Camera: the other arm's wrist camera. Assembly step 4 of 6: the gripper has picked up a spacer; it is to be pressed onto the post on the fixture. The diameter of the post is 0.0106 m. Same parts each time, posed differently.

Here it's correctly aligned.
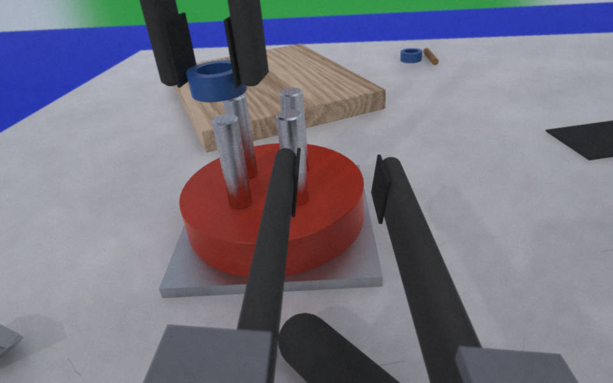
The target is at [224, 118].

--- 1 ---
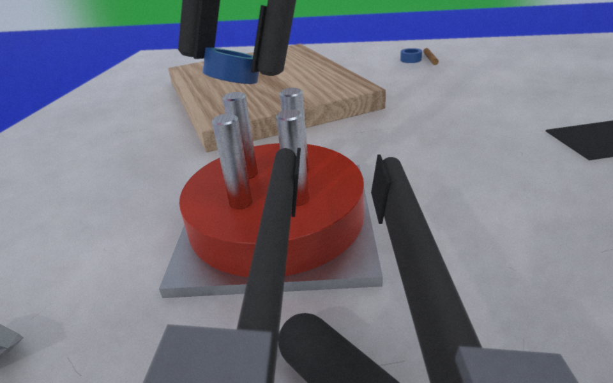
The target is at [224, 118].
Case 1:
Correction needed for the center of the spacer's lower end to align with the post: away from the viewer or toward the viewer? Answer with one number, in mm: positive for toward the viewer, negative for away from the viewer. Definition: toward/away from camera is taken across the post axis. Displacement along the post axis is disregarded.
4.9
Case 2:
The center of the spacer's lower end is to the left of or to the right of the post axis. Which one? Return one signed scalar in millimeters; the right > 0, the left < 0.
5.1
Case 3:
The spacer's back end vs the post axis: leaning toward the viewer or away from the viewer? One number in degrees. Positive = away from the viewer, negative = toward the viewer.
8
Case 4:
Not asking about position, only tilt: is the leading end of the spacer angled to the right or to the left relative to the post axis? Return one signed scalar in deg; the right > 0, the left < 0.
-18
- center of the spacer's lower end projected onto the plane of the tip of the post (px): [236, 111]

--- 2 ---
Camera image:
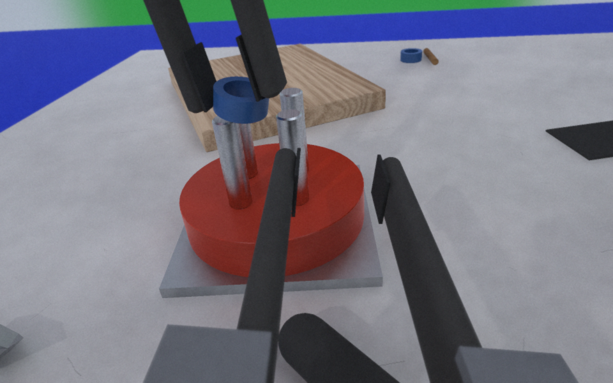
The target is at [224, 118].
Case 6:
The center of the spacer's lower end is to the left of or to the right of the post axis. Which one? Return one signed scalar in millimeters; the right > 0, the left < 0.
6.8
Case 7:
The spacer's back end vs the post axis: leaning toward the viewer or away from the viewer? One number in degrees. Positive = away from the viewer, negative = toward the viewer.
-9
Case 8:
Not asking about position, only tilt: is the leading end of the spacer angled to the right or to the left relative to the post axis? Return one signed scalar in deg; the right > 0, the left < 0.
-11
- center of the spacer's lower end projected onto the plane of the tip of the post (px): [241, 116]

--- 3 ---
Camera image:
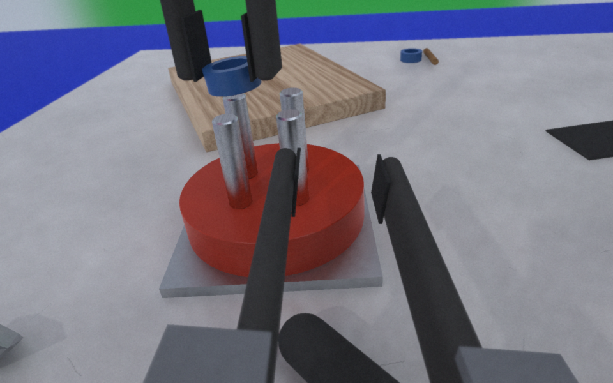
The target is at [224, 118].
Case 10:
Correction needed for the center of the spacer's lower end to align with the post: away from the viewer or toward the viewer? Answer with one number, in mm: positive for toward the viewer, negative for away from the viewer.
4.4
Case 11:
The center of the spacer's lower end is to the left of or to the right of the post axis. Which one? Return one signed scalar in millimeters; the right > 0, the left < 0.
6.3
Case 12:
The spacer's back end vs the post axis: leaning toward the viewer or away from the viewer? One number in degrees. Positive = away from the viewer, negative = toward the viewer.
2
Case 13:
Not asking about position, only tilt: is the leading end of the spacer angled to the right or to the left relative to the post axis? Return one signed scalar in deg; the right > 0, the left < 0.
4
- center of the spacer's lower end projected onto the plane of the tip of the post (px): [239, 111]

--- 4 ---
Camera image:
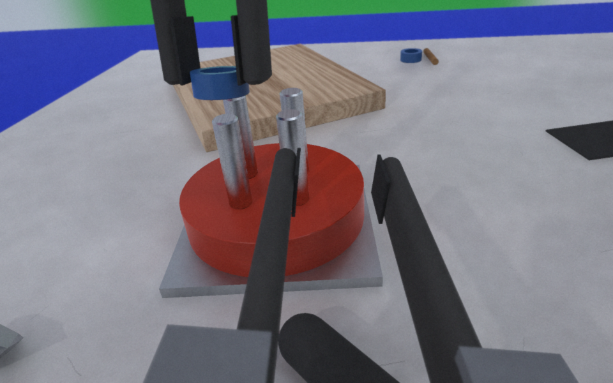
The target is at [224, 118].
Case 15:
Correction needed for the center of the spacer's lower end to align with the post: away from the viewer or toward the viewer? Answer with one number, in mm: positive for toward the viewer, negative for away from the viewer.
-1.1
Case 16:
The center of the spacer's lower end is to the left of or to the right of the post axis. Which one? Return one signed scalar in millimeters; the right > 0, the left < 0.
0.6
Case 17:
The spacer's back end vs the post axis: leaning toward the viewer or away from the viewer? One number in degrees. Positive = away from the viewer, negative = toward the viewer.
8
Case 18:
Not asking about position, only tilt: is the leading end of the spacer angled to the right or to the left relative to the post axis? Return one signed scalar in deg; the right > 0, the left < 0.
-4
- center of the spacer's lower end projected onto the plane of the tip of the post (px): [226, 119]

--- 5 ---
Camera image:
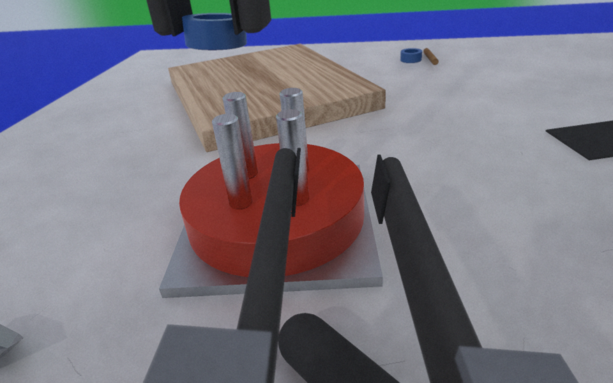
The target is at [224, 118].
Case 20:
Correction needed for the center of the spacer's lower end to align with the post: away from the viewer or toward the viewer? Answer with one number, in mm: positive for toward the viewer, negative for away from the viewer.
-4.0
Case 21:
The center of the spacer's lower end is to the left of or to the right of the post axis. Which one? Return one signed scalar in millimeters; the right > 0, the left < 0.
2.1
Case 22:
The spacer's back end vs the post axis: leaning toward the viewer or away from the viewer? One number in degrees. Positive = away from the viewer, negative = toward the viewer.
3
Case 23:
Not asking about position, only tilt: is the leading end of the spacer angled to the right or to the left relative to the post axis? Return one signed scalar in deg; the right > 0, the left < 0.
-5
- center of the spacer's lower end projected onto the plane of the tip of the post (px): [230, 121]

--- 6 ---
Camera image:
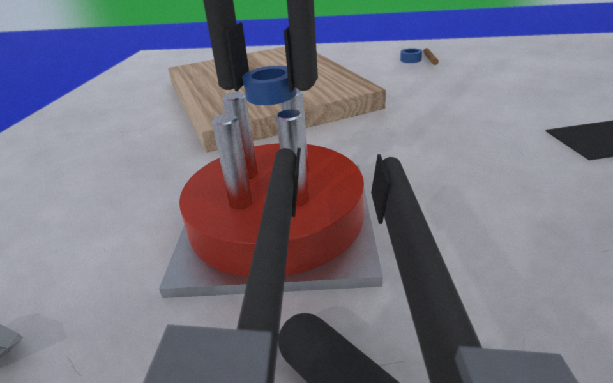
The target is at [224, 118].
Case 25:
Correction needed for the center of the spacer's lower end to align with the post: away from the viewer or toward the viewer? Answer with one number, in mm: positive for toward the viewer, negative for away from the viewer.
9.3
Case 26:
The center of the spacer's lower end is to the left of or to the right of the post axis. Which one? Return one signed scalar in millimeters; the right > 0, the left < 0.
20.4
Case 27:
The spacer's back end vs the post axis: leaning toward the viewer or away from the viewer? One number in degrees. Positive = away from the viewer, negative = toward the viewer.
0
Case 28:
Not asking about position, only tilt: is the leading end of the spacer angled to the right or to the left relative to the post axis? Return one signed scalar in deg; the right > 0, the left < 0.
1
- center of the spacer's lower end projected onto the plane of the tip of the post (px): [272, 103]

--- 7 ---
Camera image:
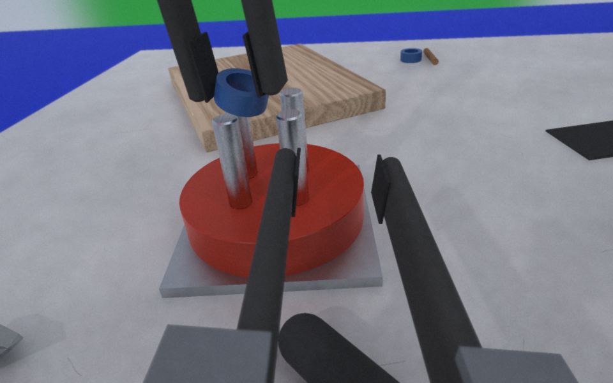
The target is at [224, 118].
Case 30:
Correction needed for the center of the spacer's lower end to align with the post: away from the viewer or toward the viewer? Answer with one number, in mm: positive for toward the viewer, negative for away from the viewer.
4.8
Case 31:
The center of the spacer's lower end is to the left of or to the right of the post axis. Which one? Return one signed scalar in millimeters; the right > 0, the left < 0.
7.4
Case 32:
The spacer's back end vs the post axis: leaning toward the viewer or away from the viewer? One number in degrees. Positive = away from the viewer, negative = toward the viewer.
-13
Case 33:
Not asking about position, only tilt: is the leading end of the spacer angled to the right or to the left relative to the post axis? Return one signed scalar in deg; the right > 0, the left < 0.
-17
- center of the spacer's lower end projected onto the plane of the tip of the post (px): [241, 111]
